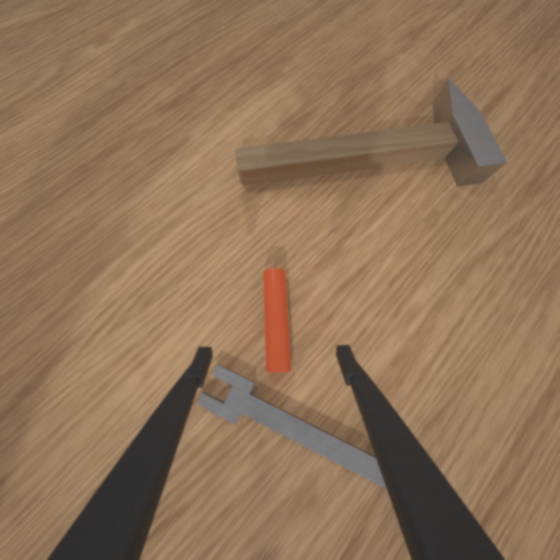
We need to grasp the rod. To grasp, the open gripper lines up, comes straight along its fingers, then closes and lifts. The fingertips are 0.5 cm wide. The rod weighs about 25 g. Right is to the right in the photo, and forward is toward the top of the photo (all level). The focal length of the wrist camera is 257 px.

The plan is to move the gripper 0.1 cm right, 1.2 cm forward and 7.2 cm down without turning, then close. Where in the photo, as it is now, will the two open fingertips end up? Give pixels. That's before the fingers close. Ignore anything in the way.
[235, 338] and [316, 338]

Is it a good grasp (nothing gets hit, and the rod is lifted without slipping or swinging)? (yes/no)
yes

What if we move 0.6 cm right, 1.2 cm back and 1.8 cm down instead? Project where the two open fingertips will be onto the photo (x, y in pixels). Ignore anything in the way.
[227, 373] and [339, 371]

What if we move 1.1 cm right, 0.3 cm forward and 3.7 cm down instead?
[241, 348] and [339, 347]

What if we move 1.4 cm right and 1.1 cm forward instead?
[239, 330] and [359, 329]

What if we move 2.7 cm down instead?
[222, 352] and [326, 351]
